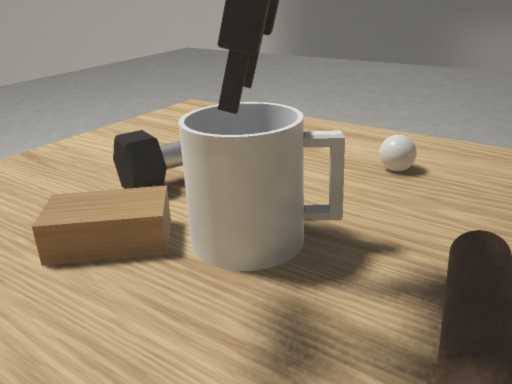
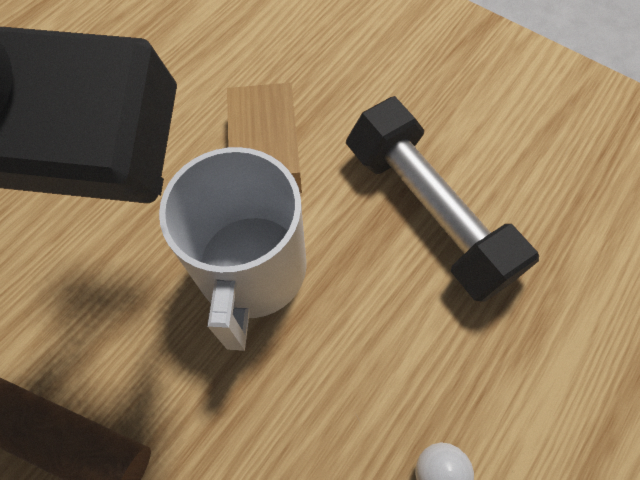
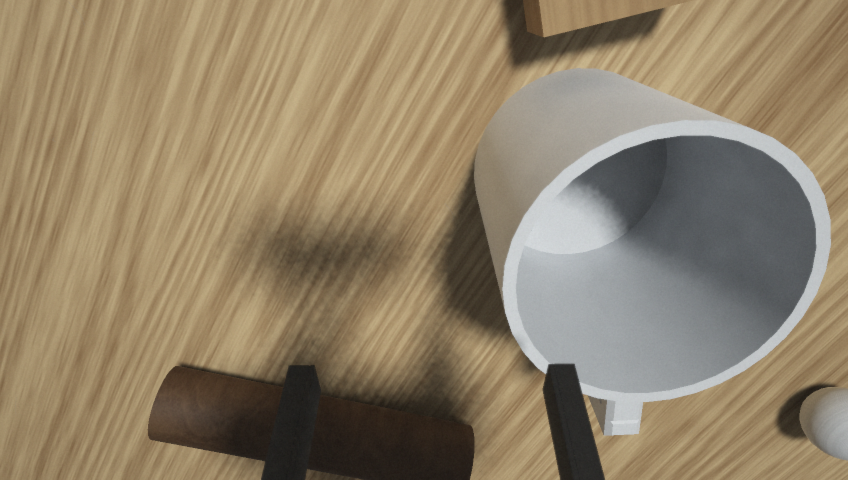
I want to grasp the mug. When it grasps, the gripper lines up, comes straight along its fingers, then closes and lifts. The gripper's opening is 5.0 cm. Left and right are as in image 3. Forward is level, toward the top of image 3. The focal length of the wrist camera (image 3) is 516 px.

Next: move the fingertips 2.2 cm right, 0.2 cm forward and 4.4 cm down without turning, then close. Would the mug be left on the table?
No.
